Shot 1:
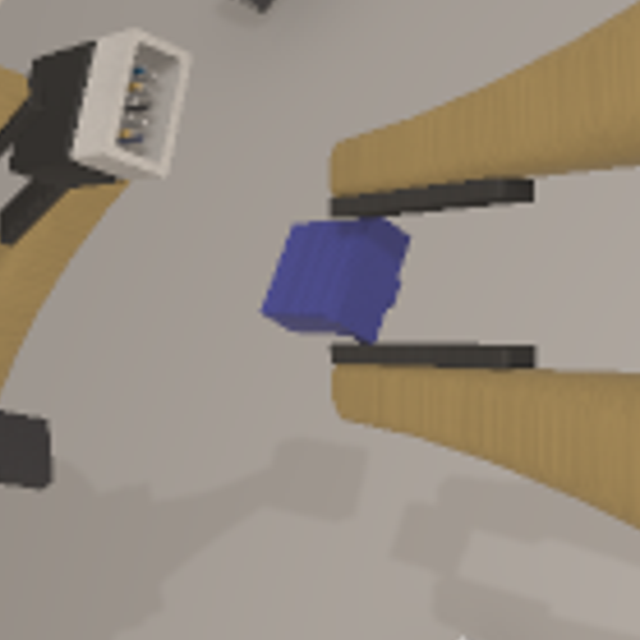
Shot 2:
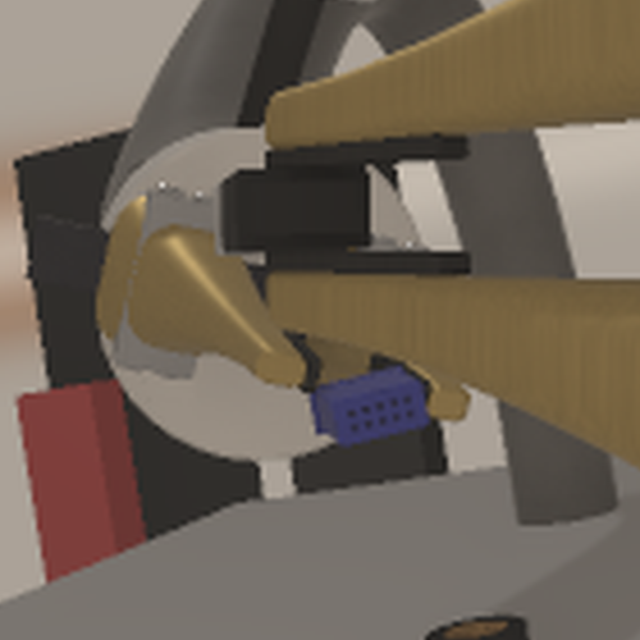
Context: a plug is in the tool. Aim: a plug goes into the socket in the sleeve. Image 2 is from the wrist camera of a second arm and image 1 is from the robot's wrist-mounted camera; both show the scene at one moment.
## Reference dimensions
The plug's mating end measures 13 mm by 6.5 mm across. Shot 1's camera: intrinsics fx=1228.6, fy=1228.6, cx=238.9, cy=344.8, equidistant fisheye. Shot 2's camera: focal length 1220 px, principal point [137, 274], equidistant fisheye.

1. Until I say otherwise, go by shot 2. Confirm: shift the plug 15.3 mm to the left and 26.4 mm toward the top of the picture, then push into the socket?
Not yet. Tilt the plug's tail end 2.0° toward the bottom of the picture, pivoting on its leading end. Turn it 11.1° anticlockwise, as seen from its tail end. Then make that move, and push it straight in.

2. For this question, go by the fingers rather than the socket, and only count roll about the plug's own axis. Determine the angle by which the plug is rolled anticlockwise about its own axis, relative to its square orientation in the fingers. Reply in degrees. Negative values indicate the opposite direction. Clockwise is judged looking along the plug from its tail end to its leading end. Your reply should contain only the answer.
-25.2

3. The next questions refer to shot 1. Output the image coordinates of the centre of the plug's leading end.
[292, 277]

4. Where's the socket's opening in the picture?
[149, 102]

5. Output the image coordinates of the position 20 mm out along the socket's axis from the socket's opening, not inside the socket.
[261, 79]

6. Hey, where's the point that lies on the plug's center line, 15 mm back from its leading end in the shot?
[374, 277]

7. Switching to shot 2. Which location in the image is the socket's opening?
[272, 219]

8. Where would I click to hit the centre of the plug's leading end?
[381, 413]

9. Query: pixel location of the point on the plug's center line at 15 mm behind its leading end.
[358, 399]

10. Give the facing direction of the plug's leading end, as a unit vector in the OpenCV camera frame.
[0.03, 0.03, -1.00]

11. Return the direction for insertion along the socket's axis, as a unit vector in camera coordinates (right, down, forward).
[0.05, -0.01, -1.00]

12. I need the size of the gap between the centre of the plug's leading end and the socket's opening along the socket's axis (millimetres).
0.4 mm

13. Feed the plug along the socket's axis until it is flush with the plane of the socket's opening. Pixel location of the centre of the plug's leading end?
[382, 414]

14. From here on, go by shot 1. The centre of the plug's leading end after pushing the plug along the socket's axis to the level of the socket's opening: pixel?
[290, 277]
